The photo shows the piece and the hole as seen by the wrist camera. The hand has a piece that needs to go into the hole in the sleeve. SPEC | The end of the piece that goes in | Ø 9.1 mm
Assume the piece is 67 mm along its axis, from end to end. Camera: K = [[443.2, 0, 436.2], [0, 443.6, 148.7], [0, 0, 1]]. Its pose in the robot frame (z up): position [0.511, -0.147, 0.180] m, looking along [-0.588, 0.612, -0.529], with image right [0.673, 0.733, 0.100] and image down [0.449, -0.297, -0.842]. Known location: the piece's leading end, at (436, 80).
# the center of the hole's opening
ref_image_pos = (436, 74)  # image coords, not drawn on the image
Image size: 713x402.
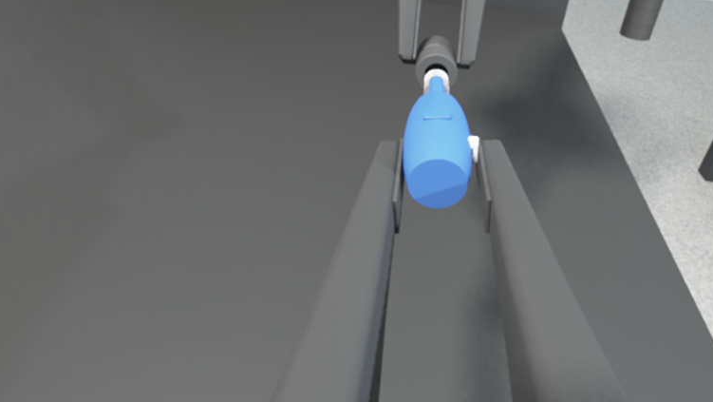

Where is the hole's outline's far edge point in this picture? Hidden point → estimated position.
(436, 85)
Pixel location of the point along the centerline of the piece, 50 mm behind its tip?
(437, 148)
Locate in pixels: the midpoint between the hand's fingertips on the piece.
(440, 153)
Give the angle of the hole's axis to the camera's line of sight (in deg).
22 deg
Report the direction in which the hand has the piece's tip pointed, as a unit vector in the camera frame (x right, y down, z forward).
[-0.01, -0.52, 0.86]
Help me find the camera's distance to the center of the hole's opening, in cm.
17.6 cm
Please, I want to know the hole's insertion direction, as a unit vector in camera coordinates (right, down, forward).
[-0.01, -0.52, 0.86]
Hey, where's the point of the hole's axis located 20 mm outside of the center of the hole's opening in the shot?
(436, 95)
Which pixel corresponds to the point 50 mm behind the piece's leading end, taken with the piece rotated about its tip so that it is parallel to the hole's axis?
(437, 148)
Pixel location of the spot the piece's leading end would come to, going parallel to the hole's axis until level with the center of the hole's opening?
(436, 74)
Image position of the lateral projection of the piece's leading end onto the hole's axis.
(436, 80)
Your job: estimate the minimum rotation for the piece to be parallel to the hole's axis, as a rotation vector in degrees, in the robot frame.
[0, 0, 0]
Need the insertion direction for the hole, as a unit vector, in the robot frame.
[-0.74, 0.67, -0.02]
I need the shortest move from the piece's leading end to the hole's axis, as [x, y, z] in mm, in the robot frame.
[0.0, 0.0, 0.0]
